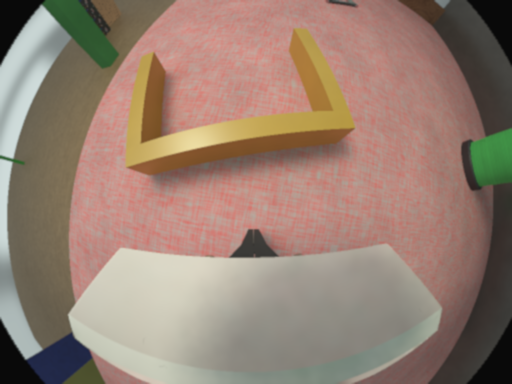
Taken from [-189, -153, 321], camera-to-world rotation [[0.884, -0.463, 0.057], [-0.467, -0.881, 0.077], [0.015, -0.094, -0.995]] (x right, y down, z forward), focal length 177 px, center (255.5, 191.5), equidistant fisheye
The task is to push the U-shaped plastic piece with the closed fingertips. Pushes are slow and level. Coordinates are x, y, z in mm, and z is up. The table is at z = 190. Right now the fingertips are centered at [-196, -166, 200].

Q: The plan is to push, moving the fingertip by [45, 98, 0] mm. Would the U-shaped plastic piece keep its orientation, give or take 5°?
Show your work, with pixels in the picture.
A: The push goes from [253, 231] to [246, 93].
In the picture, it goes mostly up.
The center of mass is at [232, 102]. Projected to the push's height, it's at [233, 106].
The push's line passes right of the center of mass.
Pushing up, right of the center of mass, turns it counterclockwise.
Answer: No.

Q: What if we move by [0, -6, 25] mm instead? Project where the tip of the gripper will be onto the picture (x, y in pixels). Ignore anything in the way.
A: [258, 245]
